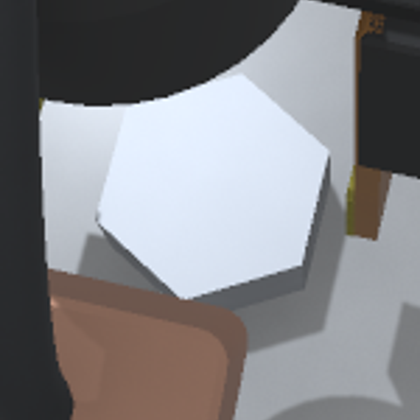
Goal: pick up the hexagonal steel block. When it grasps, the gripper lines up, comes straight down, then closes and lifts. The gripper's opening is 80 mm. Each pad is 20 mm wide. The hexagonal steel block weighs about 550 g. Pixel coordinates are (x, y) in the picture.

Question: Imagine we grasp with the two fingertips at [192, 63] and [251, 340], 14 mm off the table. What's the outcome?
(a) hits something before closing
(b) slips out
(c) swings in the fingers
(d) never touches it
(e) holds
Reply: e
